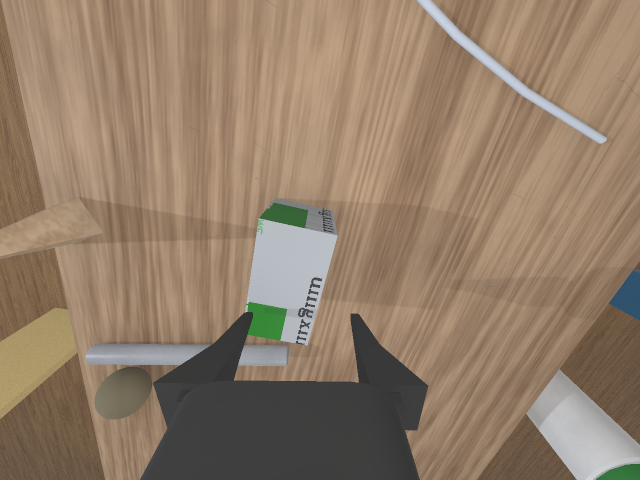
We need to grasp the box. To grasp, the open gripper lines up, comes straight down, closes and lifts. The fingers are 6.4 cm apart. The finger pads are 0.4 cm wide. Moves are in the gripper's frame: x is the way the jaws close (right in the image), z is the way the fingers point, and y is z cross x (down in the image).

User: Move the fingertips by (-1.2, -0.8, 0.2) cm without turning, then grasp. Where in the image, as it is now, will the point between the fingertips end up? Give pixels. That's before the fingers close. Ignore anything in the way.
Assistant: (283, 302)

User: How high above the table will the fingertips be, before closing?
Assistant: 6.2 cm

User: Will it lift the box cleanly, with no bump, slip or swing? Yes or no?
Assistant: No
